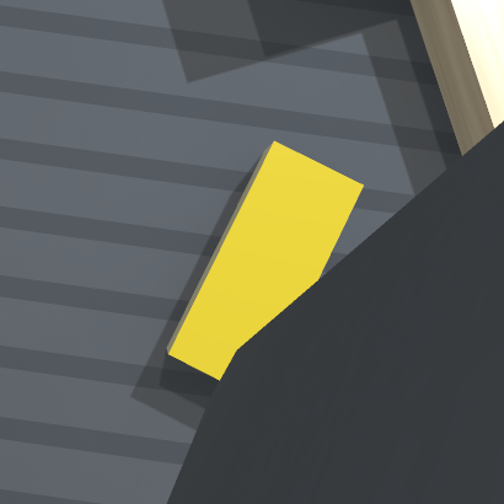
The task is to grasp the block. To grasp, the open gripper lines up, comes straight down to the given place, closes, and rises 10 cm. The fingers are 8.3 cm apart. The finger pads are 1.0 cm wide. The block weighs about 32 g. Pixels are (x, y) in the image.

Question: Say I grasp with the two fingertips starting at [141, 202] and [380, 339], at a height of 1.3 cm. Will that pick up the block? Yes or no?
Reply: Yes
